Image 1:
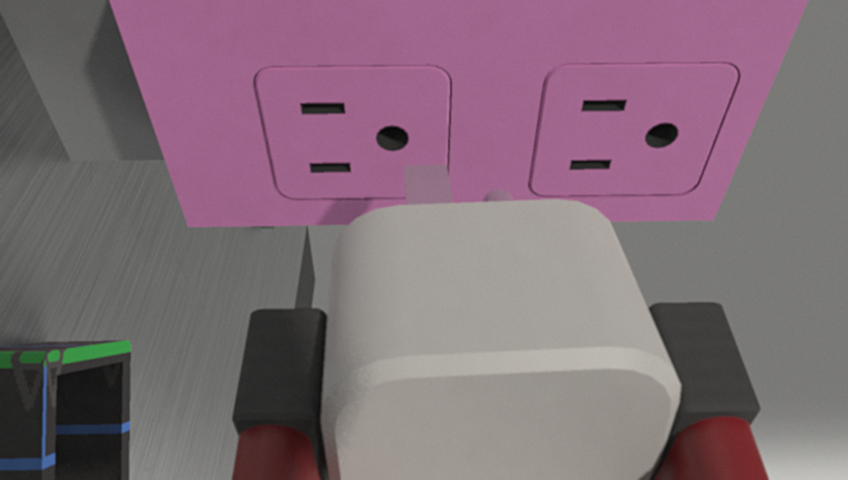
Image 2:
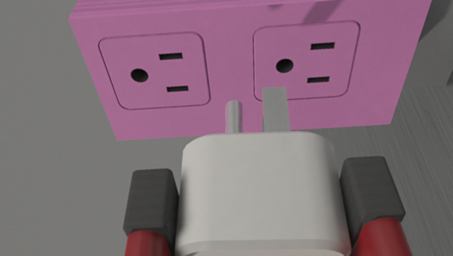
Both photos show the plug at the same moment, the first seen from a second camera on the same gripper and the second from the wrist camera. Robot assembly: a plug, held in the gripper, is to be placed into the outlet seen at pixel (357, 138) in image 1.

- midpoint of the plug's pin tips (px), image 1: (458,202)
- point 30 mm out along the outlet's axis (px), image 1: (348,276)
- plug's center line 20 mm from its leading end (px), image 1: (473,289)
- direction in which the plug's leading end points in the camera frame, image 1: [-0.06, -0.63, 0.78]
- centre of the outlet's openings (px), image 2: (303,64)
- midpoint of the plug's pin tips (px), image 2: (254,103)
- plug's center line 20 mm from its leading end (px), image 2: (257,164)
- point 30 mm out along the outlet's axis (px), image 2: (322,134)
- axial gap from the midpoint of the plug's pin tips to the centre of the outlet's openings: 15.8 mm
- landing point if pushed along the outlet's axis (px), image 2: (251,69)
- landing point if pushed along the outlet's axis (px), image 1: (454,135)
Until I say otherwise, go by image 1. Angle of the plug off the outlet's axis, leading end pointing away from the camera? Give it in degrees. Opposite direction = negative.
+9.4
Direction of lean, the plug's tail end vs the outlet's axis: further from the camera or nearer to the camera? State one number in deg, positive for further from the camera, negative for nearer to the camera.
-9.4
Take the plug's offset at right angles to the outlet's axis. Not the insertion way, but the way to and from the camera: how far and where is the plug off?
0.7 mm too close to the camera
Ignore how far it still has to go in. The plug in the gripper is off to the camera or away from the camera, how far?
To the camera, 0.7 mm.
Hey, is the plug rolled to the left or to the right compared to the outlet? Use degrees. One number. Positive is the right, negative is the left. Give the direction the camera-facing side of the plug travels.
-0.1
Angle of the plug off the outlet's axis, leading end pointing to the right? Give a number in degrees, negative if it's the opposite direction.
-2.1
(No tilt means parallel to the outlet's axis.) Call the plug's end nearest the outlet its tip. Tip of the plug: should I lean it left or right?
Right.
